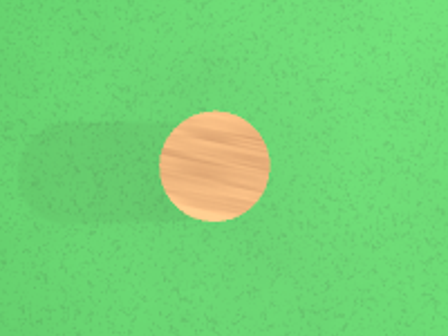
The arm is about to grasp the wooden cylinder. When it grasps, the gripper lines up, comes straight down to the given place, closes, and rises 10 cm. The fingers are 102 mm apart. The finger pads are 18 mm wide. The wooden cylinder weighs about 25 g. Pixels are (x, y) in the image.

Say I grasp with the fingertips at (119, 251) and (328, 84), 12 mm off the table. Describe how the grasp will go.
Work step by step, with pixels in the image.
Way in: clear.
The fingers overlap it by 23 mm from their tips.
Width at the pads: 38 mm
Once gripped, the pads press on it head-on.
Weight: about 25 g
Center of mass: (217, 168), 1 mm horizontally from the middle of where it's gripped
The pads can hold that.
Answer: It's held firmly, and lifts cleanly.
